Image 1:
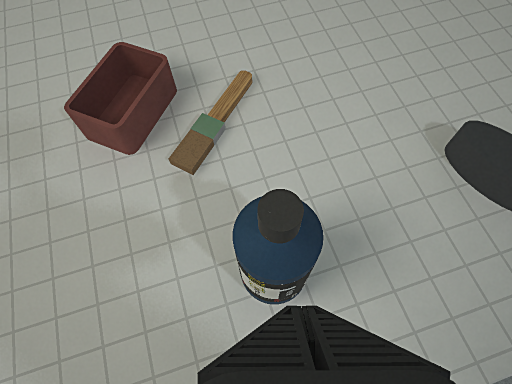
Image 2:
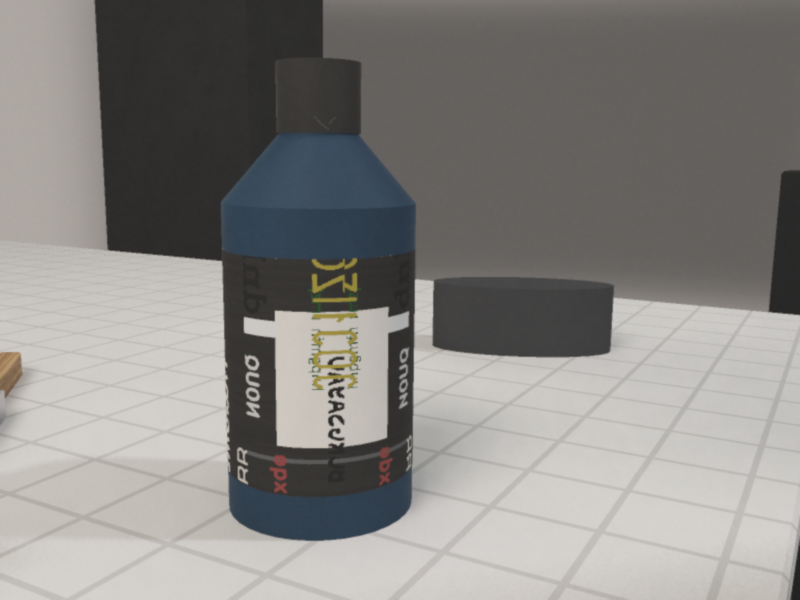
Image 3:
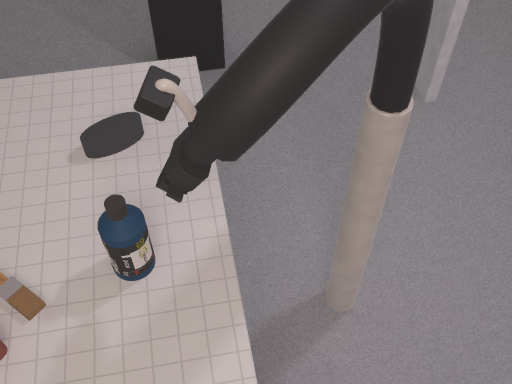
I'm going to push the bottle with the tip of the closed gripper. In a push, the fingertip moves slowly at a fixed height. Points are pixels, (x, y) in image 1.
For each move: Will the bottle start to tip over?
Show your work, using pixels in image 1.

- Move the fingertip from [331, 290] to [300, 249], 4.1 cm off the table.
Center of mass: [275, 252]
The push is 4.1 cm up, and the edge of the base is 3.2 cm past the center of mass.
Tipping takes table friction over about 0.8, and most tables have less.
Answer: No
